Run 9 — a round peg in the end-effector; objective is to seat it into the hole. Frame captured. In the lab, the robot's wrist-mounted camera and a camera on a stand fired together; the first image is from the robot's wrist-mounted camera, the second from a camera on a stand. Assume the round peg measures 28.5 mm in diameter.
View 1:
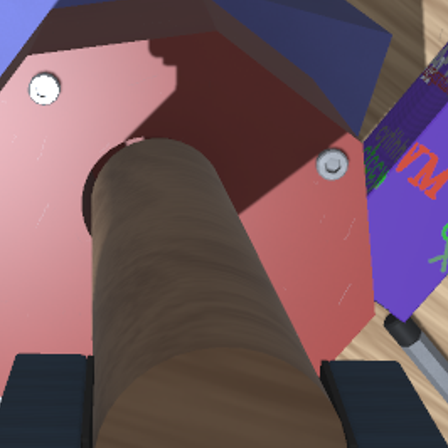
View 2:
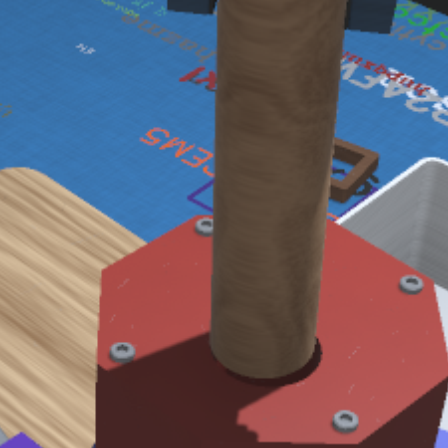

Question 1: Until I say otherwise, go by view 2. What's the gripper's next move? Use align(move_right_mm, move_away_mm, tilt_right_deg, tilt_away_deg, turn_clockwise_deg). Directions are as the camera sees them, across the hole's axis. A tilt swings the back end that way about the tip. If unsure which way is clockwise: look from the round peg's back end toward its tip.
align(1.3, 1.5, 2, 3, 0)
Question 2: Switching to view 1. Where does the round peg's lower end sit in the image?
(157, 203)
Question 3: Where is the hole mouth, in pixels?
(151, 204)
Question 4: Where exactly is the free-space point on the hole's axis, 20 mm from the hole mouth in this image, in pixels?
(153, 233)
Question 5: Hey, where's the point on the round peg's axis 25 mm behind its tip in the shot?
(165, 234)
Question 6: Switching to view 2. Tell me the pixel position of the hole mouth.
(266, 348)
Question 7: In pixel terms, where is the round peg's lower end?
(262, 340)
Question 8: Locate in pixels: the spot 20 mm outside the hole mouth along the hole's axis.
(272, 292)
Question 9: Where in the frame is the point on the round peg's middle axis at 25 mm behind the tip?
(266, 271)
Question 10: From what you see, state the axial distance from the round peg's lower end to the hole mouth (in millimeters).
4 mm
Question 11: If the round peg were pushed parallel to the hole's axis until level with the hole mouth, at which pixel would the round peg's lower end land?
(261, 351)
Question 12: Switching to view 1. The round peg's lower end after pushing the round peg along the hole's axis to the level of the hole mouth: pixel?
(157, 197)
